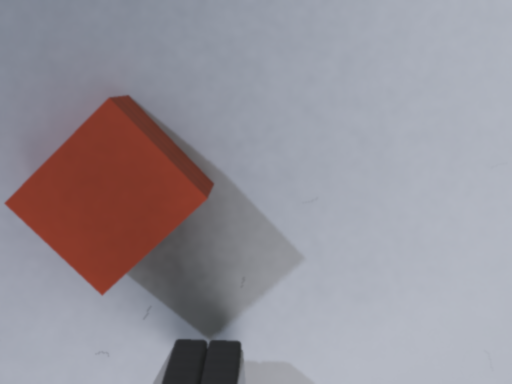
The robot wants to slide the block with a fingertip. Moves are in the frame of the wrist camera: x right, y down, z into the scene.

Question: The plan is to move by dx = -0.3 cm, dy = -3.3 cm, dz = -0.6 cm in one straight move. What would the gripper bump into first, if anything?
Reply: The block
